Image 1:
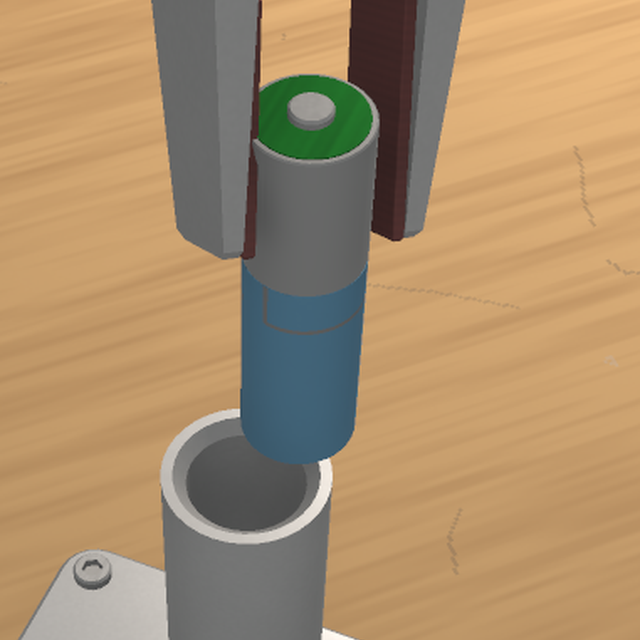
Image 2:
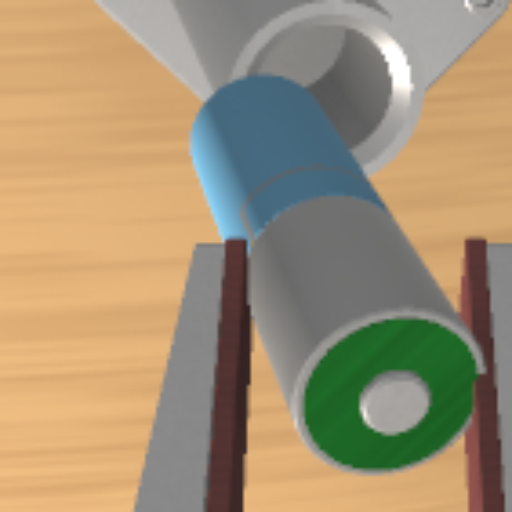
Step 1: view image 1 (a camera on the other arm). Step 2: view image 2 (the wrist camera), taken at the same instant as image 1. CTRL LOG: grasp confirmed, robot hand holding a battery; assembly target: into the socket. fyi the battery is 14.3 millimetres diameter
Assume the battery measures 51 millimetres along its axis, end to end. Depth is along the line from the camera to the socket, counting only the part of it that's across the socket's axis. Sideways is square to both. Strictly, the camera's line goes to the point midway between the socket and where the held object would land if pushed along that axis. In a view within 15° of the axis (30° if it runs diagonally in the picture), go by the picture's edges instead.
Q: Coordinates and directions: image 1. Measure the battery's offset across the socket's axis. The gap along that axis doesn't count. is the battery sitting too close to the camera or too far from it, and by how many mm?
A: too far from the camera, 5.7 mm
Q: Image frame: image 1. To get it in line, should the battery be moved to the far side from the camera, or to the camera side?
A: To the camera side, 5.7 mm.
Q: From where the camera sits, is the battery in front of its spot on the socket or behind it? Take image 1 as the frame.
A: behind
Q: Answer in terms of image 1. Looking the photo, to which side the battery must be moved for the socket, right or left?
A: Left
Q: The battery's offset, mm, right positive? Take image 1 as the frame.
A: 6.2 mm
